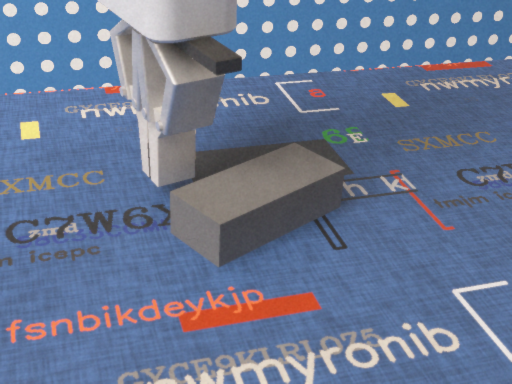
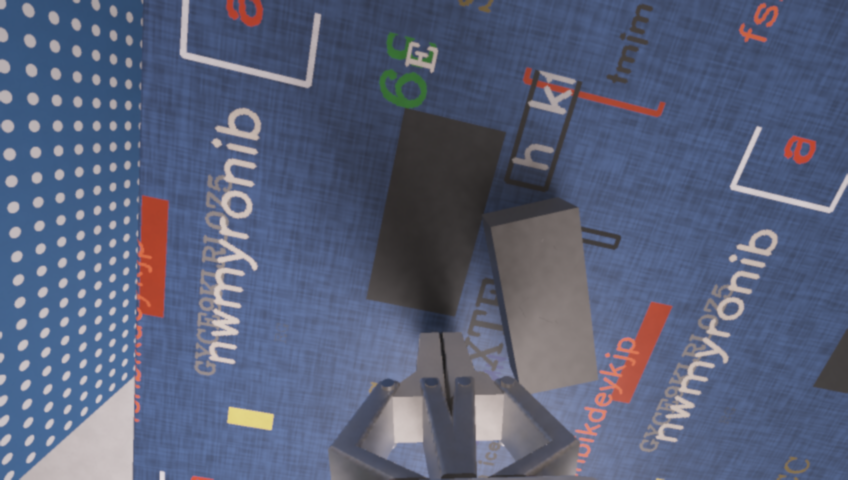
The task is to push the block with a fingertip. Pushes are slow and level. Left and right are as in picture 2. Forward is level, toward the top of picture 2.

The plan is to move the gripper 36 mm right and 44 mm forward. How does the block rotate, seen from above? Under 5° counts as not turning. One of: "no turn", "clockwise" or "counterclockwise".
clockwise
